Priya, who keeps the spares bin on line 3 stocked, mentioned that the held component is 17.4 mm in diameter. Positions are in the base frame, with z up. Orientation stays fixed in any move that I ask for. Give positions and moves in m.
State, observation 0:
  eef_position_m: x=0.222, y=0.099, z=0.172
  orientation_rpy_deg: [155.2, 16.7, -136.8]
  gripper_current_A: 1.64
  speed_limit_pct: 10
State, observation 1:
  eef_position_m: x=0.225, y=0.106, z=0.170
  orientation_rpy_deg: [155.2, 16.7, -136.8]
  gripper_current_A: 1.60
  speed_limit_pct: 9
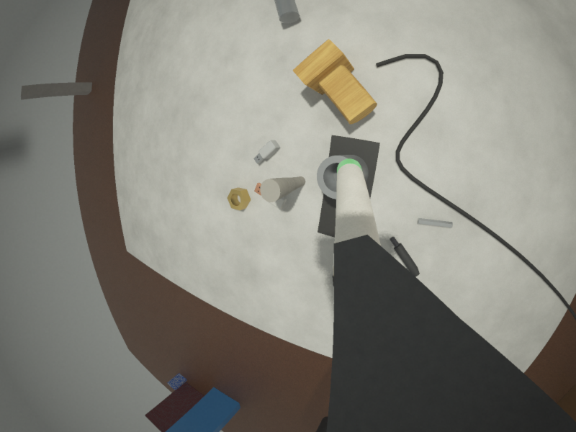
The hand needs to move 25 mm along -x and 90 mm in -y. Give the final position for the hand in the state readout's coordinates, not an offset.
x=0.200, y=0.016, z=0.170
